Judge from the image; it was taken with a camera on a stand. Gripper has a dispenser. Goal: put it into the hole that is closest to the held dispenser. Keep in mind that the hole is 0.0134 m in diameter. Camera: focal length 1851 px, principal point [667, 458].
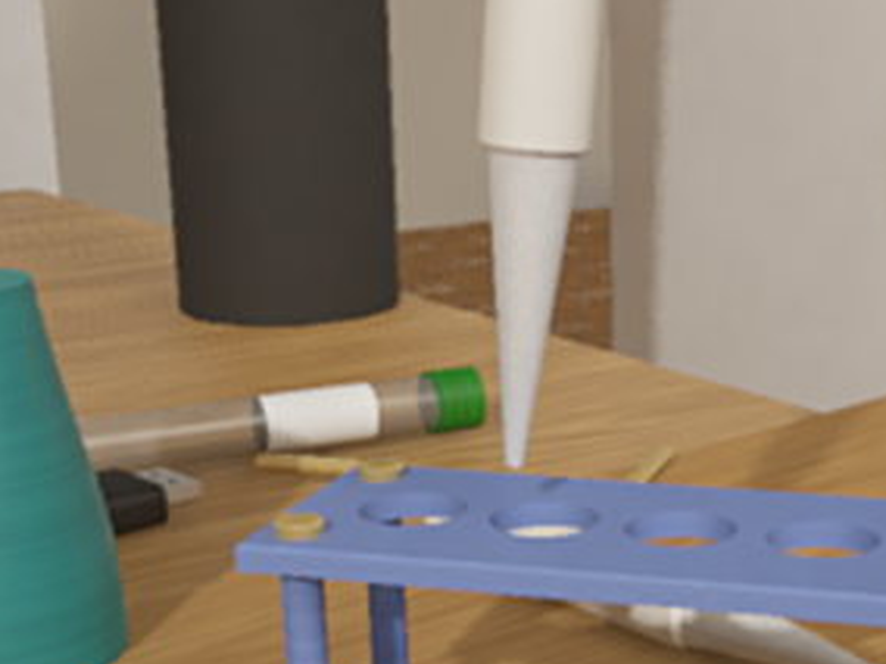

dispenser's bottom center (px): [514, 464]
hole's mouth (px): [544, 518]
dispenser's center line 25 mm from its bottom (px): [527, 256]
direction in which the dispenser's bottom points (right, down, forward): [-0.08, 0.96, 0.26]
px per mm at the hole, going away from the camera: 2.5
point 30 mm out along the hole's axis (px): [538, 271]
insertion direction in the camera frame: [0.01, 0.96, 0.27]
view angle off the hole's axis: 72 deg
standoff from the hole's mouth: 6.6 mm
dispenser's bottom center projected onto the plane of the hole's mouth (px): [515, 517]
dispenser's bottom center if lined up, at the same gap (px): [543, 465]
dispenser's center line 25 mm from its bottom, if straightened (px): [508, 256]
